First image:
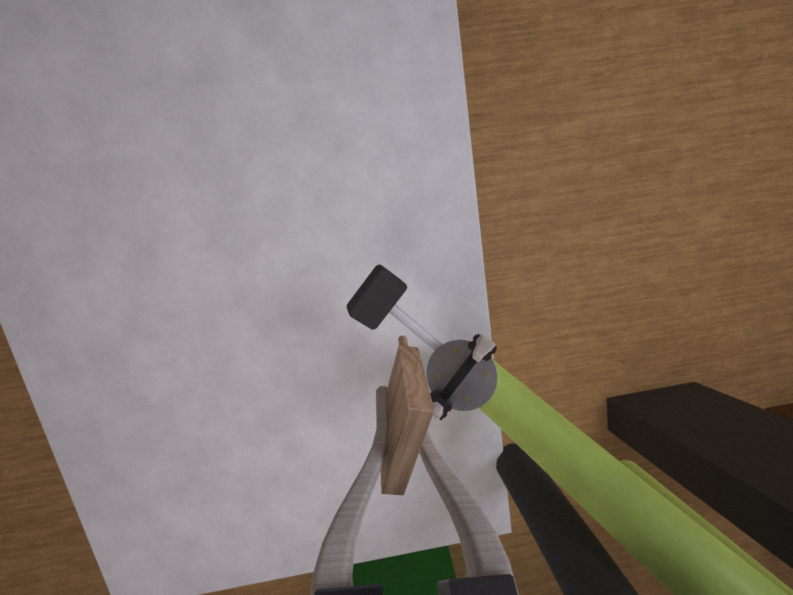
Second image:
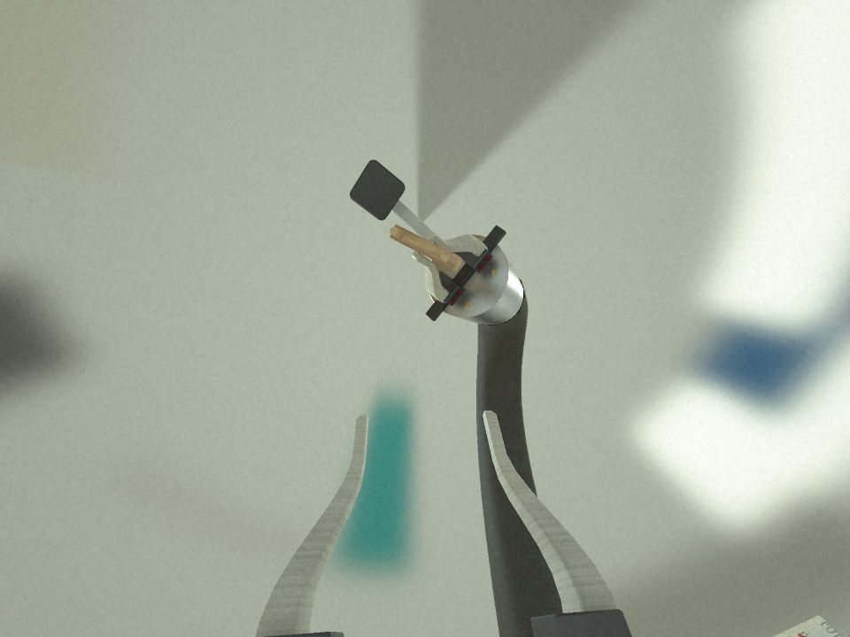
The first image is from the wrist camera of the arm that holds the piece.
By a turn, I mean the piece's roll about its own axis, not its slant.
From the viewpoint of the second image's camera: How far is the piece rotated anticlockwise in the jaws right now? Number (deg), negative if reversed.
+11

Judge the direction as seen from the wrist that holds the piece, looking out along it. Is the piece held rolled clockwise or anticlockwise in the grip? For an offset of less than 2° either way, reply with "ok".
clockwise

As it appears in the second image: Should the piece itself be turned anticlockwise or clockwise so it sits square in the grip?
clockwise

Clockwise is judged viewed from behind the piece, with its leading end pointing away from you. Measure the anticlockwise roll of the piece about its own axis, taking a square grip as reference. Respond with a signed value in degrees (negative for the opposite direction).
-11
